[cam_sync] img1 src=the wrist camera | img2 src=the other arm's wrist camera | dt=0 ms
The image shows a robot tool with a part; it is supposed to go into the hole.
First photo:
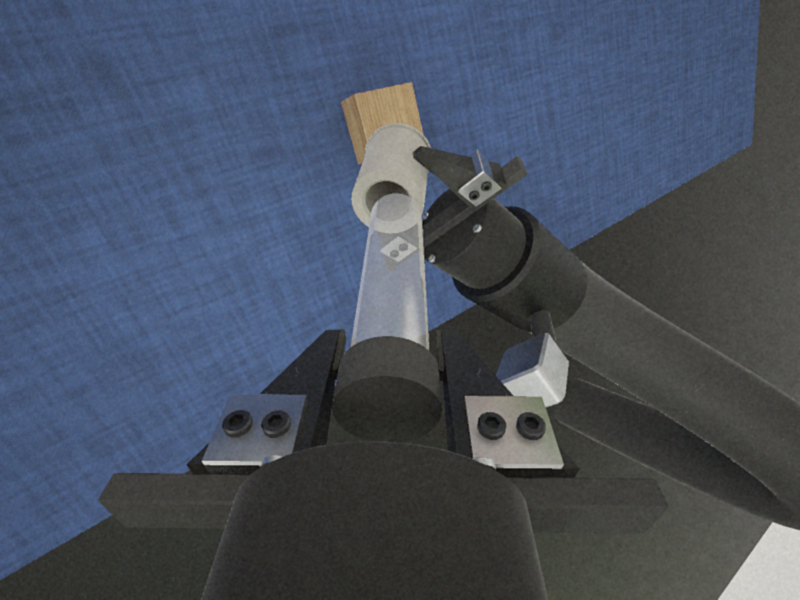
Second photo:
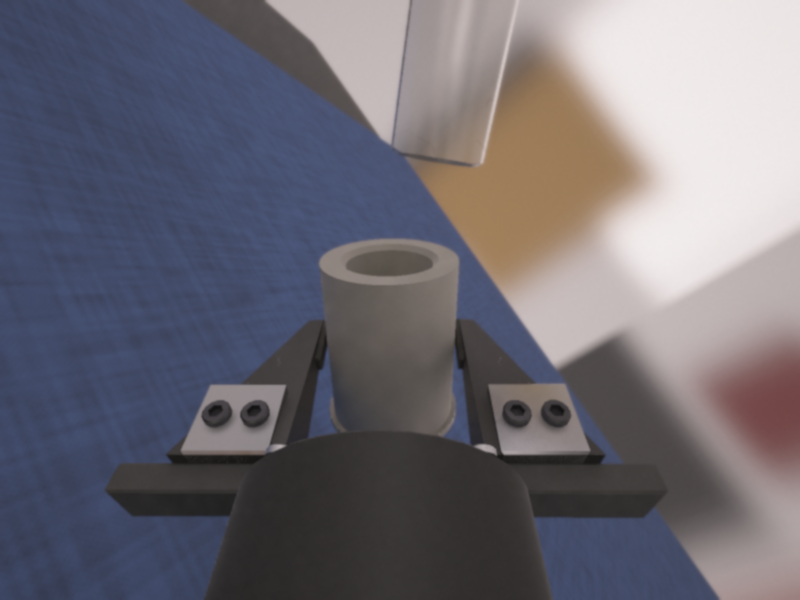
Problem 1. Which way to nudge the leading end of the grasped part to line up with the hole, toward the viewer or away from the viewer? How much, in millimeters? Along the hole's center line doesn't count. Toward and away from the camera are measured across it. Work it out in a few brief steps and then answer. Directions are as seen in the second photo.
The second photo: tip at [435, 159], hole at [389, 258]
The first photo: tip at [396, 216], hole at [387, 203]
Let g be the gap along the axis, d the offset away from the second photo's camera, and s the offset to the right in the second photo
s ≈ 11.6 mm
In the second photo it looks 23.2 mm out along the axis: 0.95 g + 0.32 d - 0.02 s = 23.2
In the first photo it looks 5.0 mm across the axis (right is positive): -0.84 d + 0.54 s = 5.0
Solving: g = 24.2 mm, d = 1.5 mm
Answer: Toward, 1.5 mm
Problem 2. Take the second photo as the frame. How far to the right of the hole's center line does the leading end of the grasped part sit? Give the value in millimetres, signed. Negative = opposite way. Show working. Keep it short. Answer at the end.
Tip at [435, 159], hole at [389, 258]
Gap along the axis ≈ 24.2 mm
Pushed straight in, it lands at [433, 256]
Its miss has a component of 44.1 px to the right
Scale that way ≈ 3.79 px/mm
Offset = 44.1 / 3.79 = 11.6 mm
Answer: 11.6
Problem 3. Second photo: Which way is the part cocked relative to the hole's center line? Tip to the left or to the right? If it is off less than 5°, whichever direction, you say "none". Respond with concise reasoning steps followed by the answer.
Tip at [435, 159]
30 mm back along its center line: [462, 8]
If it were straight, that would be at [439, 5]
The difference has a component of 22.7 px to the right
At about 4.84 px/mm, that's 22.7 / 4.84 = 4.7 mm
Its rear end leans asin(4.7 / 30) = 9° that way, so its tip points to the left
Answer: Left
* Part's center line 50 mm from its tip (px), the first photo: [393, 282]
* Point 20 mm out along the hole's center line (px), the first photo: [382, 227]
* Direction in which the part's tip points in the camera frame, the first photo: [0.01, -0.63, 0.77]
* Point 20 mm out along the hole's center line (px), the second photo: [387, 179]
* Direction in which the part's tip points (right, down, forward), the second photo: [-0.15, 0.90, 0.41]
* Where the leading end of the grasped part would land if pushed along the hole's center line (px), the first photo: [402, 187]
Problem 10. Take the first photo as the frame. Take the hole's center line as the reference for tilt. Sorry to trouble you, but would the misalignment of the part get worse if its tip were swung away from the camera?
Yes
